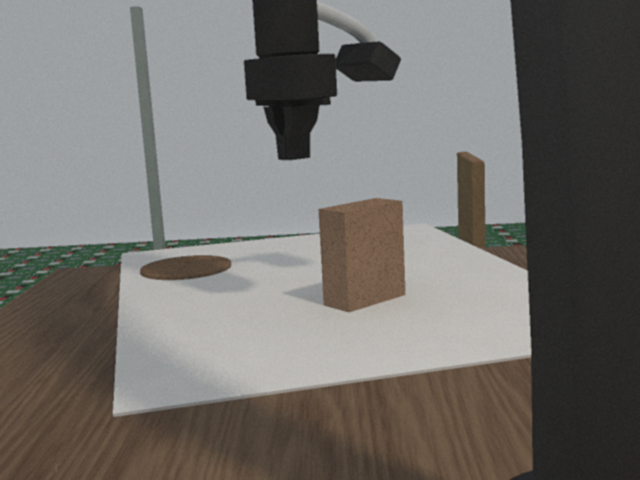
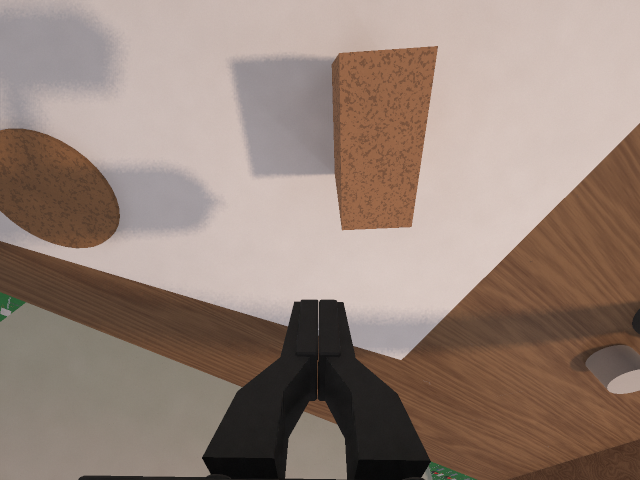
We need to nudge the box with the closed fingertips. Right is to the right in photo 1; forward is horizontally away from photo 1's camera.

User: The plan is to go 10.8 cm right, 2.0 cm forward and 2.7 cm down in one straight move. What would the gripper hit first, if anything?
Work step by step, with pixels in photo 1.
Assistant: Path of the gripper's tip: (294, 158) to (415, 180)
Height above the table: 13.4 cm to 10.7 cm
Nothing is in the way.
Answer: Nothing
